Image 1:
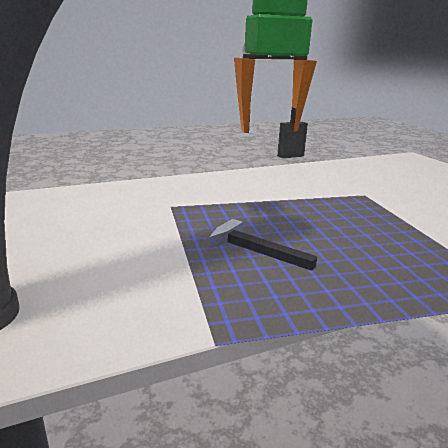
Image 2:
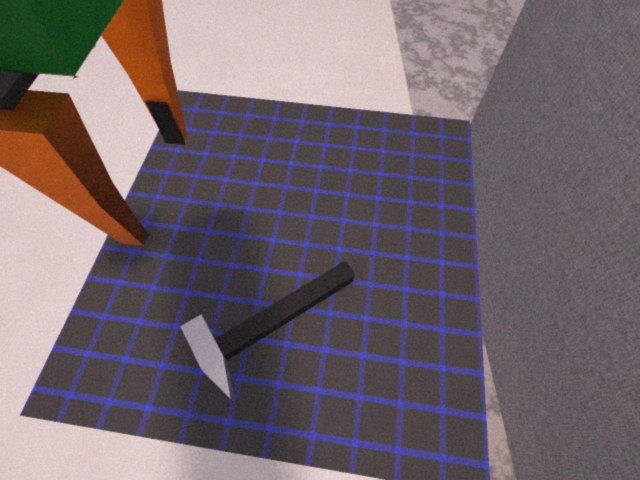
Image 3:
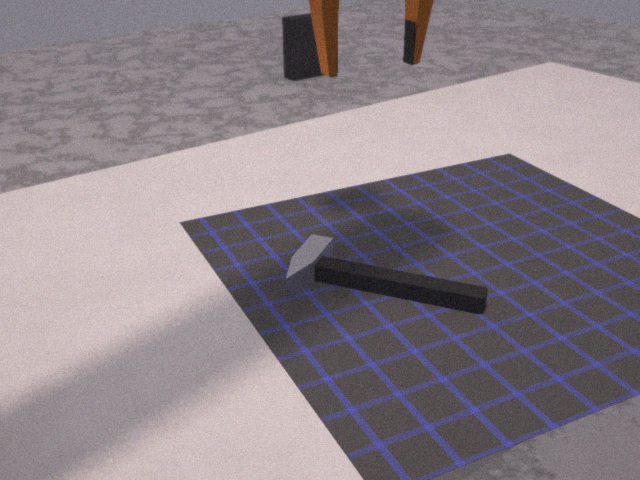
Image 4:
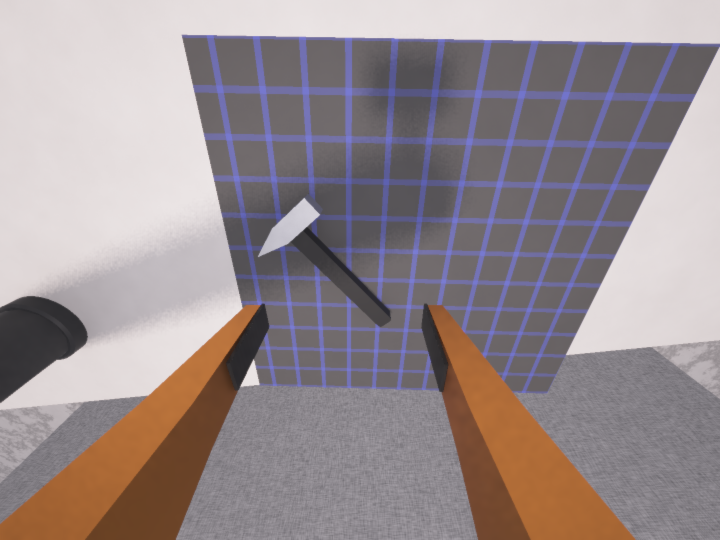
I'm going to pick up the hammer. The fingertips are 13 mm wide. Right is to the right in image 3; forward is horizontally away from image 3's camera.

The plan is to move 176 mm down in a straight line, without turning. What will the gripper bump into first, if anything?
The hammer
